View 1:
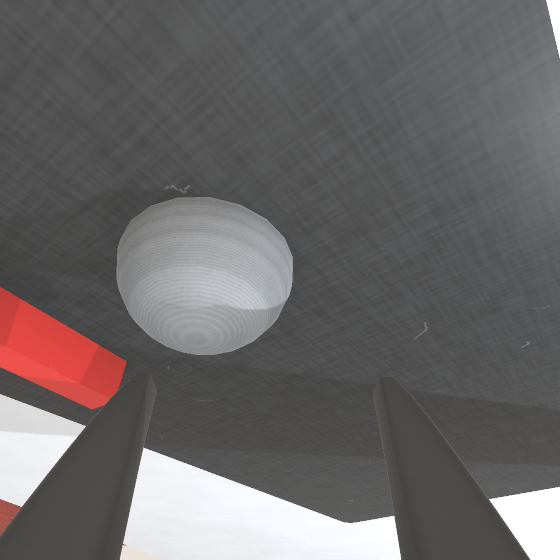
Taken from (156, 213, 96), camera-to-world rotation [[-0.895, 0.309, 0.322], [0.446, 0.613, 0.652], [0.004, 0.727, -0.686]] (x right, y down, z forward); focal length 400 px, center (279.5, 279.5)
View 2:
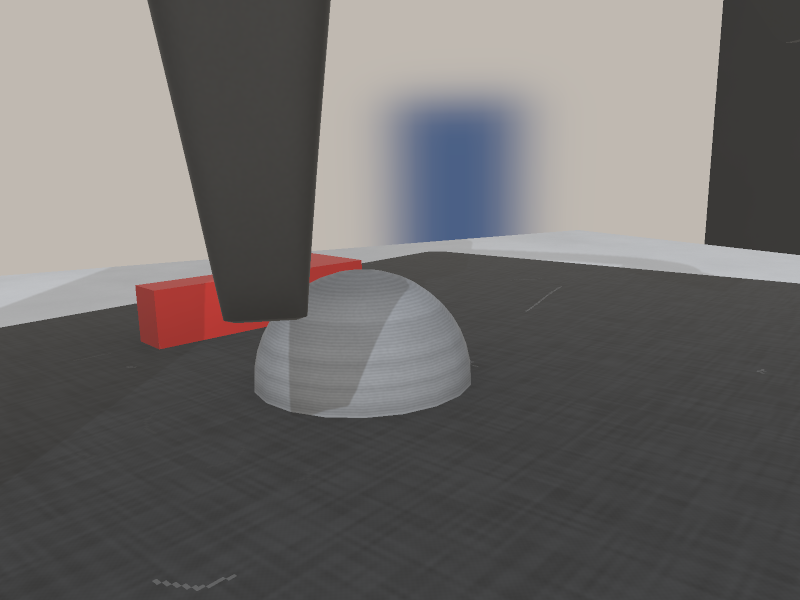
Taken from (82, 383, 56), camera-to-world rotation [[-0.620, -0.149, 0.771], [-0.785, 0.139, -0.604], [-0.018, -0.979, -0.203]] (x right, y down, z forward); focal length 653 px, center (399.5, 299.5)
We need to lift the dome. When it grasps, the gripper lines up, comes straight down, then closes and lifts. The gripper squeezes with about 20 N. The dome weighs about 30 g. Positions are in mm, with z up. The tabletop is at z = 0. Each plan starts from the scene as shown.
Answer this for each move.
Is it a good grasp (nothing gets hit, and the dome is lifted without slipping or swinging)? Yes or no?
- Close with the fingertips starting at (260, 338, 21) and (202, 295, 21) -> No
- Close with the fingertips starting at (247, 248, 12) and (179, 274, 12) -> No
